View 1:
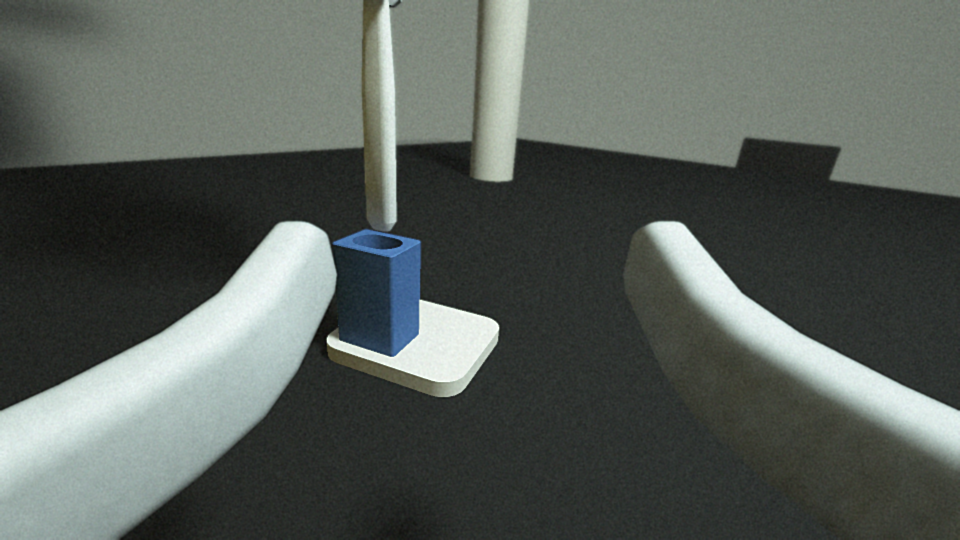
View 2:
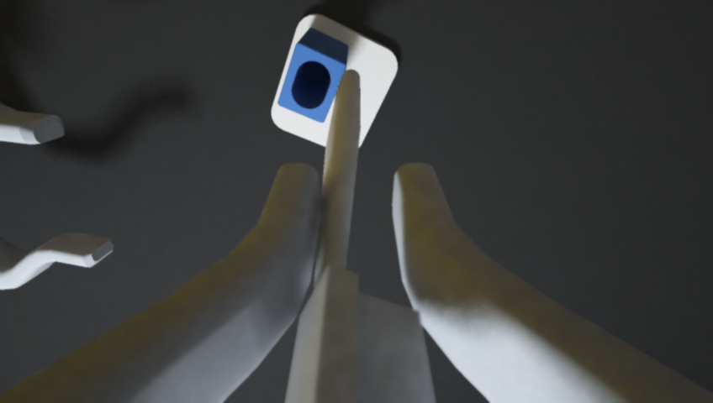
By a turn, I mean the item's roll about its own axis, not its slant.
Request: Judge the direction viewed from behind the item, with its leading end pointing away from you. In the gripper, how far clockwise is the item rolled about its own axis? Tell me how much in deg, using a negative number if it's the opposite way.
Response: 24
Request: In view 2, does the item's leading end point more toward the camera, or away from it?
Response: Away
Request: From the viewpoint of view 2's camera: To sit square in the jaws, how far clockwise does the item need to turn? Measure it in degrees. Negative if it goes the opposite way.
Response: -24
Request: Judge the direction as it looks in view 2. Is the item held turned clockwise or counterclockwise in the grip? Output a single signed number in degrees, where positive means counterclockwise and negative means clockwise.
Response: -24
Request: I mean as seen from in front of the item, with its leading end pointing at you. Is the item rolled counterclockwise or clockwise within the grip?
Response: Counterclockwise
